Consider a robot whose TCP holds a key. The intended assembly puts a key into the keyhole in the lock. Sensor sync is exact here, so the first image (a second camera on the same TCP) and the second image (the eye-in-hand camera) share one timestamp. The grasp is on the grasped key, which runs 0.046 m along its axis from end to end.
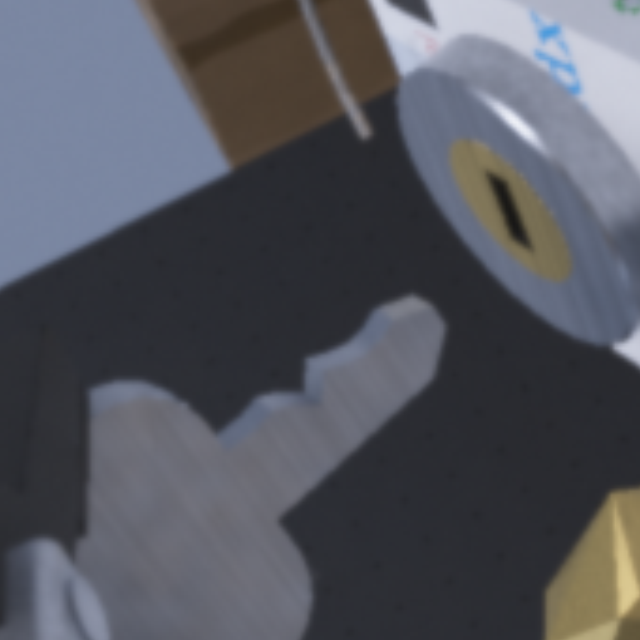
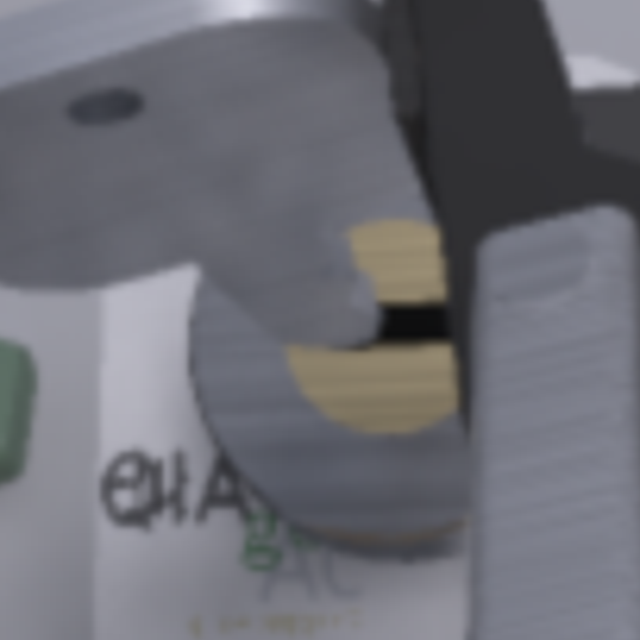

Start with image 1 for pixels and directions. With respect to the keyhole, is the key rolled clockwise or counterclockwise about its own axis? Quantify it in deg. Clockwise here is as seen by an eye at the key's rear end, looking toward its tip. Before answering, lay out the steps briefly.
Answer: Across its tip, its midline runs from (422, 300) to (436, 321)
Matched to the keyhole, that would run from (424, 301) to (434, 320)
So it's rolled about 11° counterclockwise
Answer: Counterclockwise, 11°
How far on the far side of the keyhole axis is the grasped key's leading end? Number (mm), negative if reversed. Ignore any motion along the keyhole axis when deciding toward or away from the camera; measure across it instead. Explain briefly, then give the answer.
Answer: Image 1: tip at (429, 311), keyhole at (509, 210)
Image 2: tip at (352, 322), keyhole at (390, 325)
Let g be the gap along the axis, d the offset away from image 1's camera, and s the offset downward in image 1
s ≈ 2.2 mm
In image 1 it looks 9.3 mm out along the axis: 0.94 g + 0.35 d = 9.3
In image 2 it looks 1.4 mm out along the axis: 0.37 g + 0.92 d - 0.16 s = 1.4
Solving: g = 10.8 mm, d = -2.4 mm
Answer: -2.4
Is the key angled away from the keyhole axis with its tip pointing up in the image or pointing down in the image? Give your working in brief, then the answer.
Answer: Tip at (429, 311)
30 mm back along its center line: (129, 581)
If it were straight, that would be at (115, 560)
The difference has a component of 25.3 px down in the image
At about 14.15 px/mm, that's 25.3 / 14.15 = 1.8 mm
Its rear end leans asin(1.8 / 30) = 3° that way, so its tip points up in the image
Answer: Up
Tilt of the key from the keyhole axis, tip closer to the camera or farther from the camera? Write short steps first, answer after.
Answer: Tip at (429, 311)
30 mm back along its center line: (129, 581)
If it were straight, that would be at (115, 560)
The difference has a component of 3.4 px farther from the camera
At about 1.95 px/mm, that's 3.4 / 1.95 = 1.7 mm
Its rear end leans asin(1.7 / 30) = 3° that way, so its tip points closer to the camera
Answer: Closer
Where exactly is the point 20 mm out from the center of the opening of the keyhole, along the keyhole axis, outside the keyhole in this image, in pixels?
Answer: (311, 367)
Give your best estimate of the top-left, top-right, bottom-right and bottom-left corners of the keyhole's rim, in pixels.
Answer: (483, 166), (507, 180), (536, 254), (511, 239)
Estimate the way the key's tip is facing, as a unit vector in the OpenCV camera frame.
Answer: [0.75, -0.63, 0.19]
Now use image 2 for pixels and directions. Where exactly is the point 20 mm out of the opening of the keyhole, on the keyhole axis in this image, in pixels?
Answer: (313, 216)
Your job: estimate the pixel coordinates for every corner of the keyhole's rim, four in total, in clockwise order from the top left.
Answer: (328, 305), (451, 298), (452, 345), (328, 352)
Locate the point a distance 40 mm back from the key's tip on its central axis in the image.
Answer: (103, 76)
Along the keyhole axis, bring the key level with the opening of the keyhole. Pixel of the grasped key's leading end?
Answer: (392, 377)
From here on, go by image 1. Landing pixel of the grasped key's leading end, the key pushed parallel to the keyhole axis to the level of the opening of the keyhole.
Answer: (536, 226)
